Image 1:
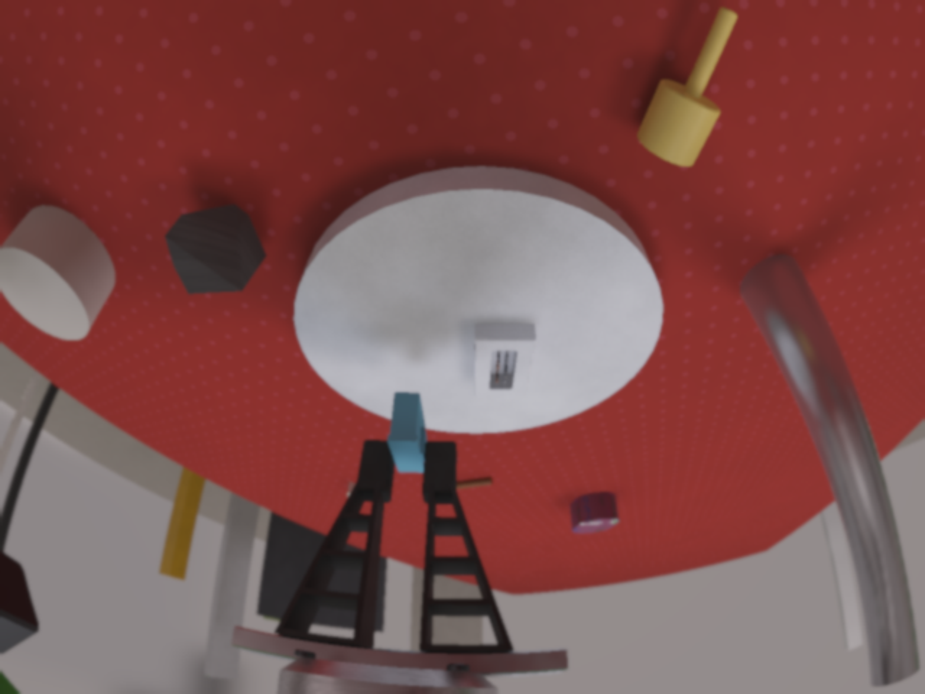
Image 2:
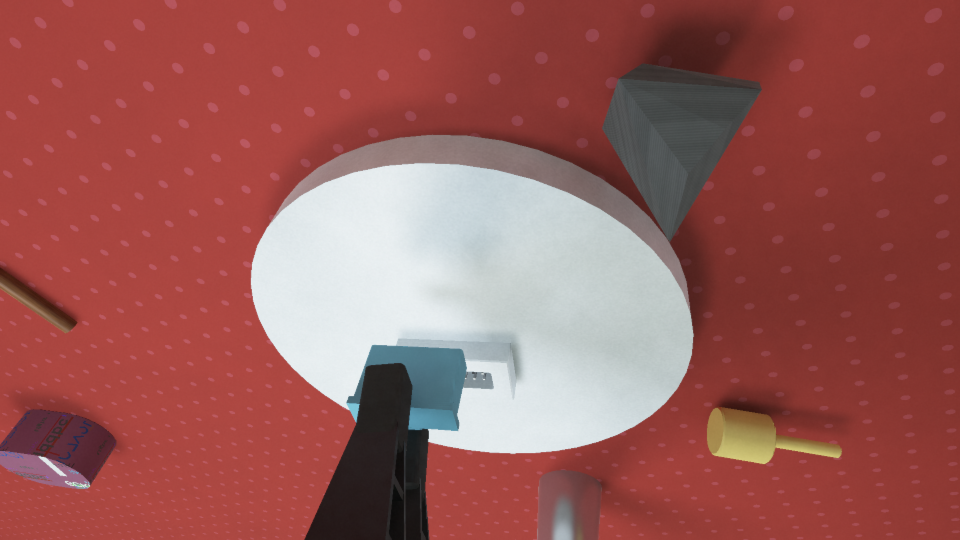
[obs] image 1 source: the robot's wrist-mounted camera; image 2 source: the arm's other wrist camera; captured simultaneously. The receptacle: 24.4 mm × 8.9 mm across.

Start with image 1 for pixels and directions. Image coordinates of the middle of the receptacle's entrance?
[502, 371]
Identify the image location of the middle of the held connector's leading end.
[410, 410]
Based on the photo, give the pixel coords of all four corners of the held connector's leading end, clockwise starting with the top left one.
[393, 391], [420, 391], [425, 426], [402, 426]
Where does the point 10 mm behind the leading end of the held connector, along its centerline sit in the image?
[408, 436]
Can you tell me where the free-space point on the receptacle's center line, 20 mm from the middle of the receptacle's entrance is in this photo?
[505, 420]
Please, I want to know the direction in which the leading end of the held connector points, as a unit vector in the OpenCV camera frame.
[0.00, -0.80, 0.60]
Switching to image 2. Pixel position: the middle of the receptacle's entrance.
[454, 379]
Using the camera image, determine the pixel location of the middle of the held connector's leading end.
[419, 356]
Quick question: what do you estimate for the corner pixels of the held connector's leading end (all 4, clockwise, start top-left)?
[370, 343], [462, 348], [467, 368], [379, 363]
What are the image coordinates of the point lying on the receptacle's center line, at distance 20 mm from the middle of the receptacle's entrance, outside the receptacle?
[441, 437]
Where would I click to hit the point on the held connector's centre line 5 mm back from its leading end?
[415, 372]
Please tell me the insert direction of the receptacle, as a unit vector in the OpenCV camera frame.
[0.15, -0.70, 0.70]
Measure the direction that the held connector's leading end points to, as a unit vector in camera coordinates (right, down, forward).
[0.15, -0.70, 0.70]
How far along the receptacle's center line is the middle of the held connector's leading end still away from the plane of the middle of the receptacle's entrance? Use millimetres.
15.4 mm
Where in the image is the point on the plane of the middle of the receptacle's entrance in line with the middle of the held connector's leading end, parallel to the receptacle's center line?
[432, 310]
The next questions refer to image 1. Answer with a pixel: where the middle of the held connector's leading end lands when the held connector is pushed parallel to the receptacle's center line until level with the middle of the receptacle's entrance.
[413, 372]
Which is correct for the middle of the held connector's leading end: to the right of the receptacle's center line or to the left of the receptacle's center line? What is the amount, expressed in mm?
31.8 mm left
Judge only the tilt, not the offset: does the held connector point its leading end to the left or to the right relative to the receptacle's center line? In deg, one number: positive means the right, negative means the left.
0
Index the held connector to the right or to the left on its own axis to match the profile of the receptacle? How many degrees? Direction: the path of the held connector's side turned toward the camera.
0 degrees
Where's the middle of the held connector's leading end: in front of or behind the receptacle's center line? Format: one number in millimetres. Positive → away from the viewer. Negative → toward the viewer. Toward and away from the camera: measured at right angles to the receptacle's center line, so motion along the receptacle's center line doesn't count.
1.9
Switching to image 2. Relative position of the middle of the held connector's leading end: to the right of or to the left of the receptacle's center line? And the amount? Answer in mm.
11.0 mm left
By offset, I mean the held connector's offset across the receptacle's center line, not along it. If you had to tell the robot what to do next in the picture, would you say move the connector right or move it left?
I'd say move it right.
